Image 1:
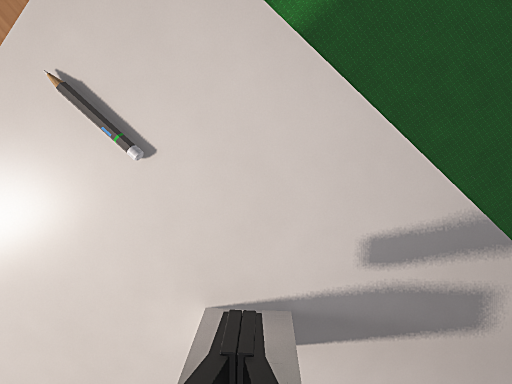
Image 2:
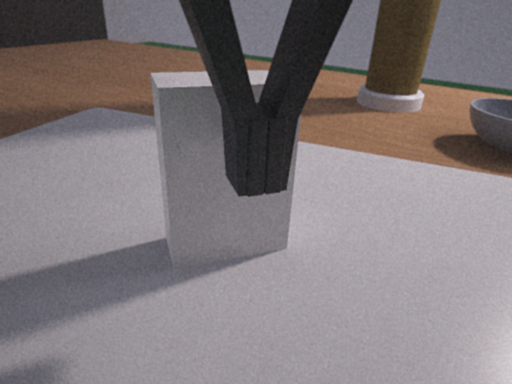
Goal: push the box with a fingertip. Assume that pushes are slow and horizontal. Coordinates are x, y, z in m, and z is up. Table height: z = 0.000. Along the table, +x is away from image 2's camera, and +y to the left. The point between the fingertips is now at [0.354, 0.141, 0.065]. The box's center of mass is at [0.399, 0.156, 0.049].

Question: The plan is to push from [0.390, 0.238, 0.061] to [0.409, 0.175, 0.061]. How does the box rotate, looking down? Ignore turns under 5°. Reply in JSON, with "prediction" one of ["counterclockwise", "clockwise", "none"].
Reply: {"prediction": "clockwise"}

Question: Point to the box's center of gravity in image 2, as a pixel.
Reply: [226, 170]
